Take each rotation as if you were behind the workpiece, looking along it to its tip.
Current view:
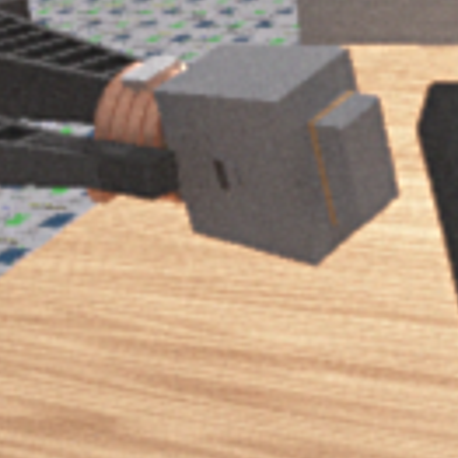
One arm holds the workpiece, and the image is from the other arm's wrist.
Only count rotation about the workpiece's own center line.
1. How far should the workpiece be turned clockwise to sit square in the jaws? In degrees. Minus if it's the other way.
-13

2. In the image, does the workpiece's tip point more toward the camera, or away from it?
Toward

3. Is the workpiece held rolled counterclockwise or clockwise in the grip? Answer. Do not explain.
Clockwise
